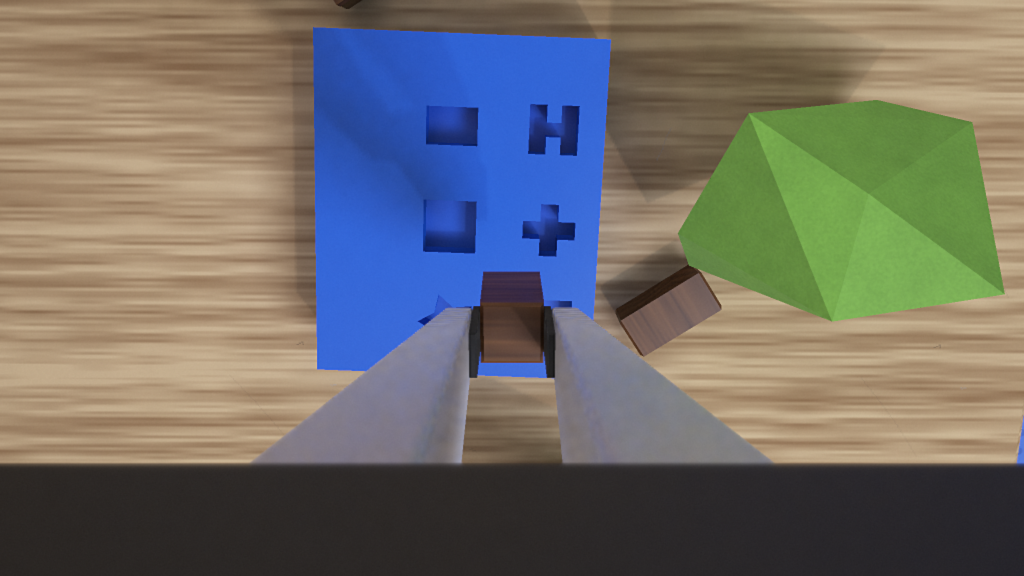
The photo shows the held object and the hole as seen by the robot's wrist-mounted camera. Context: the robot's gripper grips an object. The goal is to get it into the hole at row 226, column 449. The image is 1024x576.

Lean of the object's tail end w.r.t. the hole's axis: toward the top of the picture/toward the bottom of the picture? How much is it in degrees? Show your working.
Tip at (511, 297)
20 mm back along its center line: (511, 324)
If it were straight, that would be at (511, 321)
The difference has a component of 2.7 px toward the bottom of the picture
At about 4.74 px/mm, that's 2.7 / 4.74 = 0.6 mm
Its tail end leans asin(0.6 / 20) = 2° that way, so its tip points toward the top of the picture
Answer: 2° down

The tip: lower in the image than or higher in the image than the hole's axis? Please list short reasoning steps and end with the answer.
Tip at (511, 297), hole at (449, 226)
Gap along the axis ≈ 31.5 mm
Pushed straight in, it lands at (511, 268)
Its miss has a component of 41.4 px toward the bottom of the picture
Scale that way ≈ 3.81 px/mm
Offset = 41.4 / 3.81 = 10.9 mm
Answer: lower

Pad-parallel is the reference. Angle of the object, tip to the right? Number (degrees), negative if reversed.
0
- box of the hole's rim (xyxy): [422, 199, 476, 253]
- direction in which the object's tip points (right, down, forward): [-0.01, -0.26, 0.97]
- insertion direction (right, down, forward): [0.00, -0.23, 0.97]
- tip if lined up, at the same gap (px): (439, 250)
